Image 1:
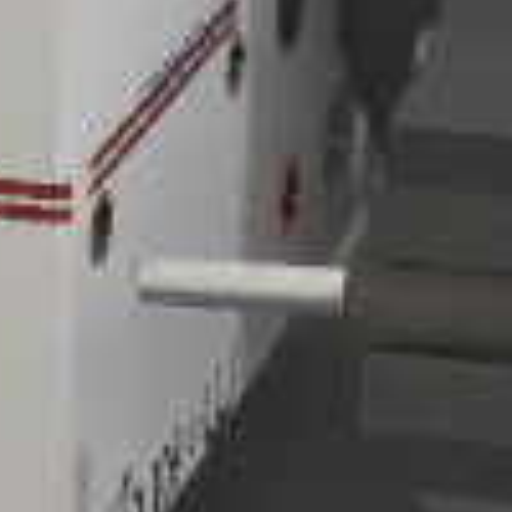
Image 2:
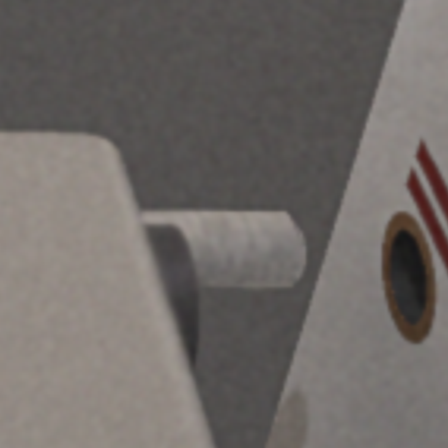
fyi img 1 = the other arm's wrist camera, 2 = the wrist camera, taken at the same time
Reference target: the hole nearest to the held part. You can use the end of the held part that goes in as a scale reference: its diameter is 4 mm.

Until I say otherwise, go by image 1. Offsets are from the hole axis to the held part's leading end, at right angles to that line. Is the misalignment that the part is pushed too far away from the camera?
No

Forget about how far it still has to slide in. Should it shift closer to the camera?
No

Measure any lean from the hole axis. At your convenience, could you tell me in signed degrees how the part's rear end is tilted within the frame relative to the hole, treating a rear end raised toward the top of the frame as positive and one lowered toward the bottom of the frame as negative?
+2°

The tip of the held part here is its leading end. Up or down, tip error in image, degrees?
Down 2°

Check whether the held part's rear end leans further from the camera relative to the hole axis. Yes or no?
Yes

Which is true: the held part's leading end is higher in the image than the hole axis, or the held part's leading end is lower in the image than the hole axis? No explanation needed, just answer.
Lower

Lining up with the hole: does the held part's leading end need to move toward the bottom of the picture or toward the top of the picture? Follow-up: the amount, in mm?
4 mm up
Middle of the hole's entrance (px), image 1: (101, 227)
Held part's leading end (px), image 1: (136, 280)
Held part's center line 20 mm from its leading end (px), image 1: (378, 295)
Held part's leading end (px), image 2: (295, 249)
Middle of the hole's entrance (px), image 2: (408, 276)
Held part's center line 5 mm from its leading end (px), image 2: (206, 248)
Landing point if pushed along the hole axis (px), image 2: (369, 251)
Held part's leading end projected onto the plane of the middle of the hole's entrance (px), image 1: (87, 275)

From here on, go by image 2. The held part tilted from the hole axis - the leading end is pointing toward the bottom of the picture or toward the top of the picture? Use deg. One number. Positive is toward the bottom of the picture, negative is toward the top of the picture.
-1
